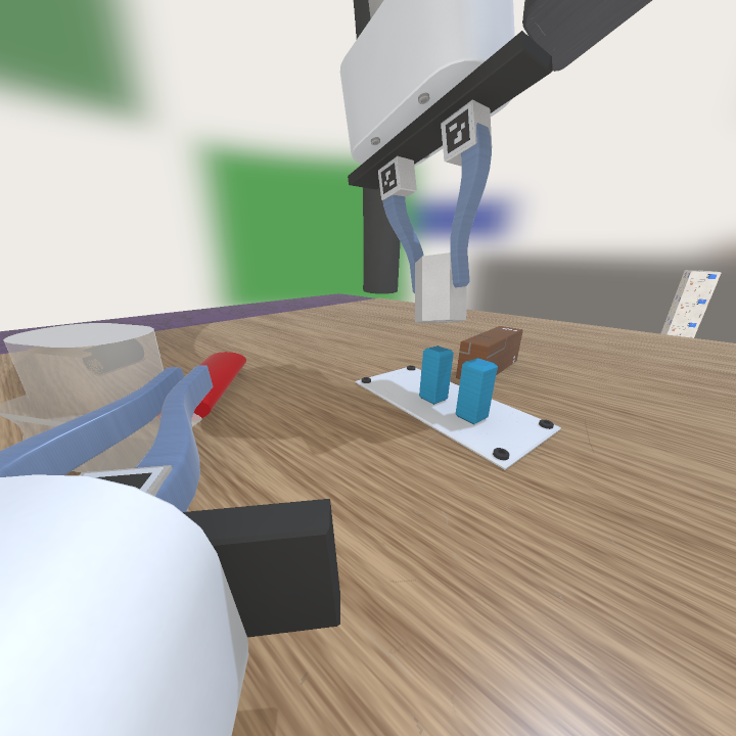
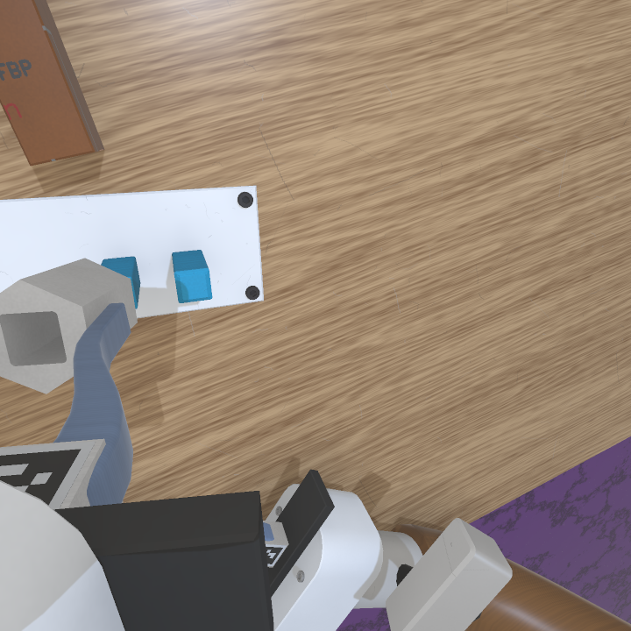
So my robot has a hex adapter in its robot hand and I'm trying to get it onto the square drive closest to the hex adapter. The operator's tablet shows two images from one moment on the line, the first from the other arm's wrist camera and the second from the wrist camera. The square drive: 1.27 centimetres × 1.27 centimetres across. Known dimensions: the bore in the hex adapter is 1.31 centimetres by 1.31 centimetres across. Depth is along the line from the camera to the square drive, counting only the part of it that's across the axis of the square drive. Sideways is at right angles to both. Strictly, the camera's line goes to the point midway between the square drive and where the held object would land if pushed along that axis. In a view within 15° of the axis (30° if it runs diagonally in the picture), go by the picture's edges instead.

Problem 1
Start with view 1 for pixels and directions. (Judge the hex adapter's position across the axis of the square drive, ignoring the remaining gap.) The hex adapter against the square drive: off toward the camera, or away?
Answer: away

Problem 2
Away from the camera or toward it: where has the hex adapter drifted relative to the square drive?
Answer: Away from it

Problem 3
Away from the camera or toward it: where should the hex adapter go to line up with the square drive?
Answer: Toward it

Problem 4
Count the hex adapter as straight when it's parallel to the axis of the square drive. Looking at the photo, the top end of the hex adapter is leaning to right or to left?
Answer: left

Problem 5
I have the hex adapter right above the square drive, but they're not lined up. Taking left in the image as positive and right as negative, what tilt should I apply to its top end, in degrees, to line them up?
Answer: -5.8°

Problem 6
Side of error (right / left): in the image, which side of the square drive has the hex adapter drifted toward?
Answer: Left

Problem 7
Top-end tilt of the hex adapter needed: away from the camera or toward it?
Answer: The top end needs tilting 14.6° toward the camera.

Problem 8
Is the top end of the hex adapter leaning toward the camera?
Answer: No
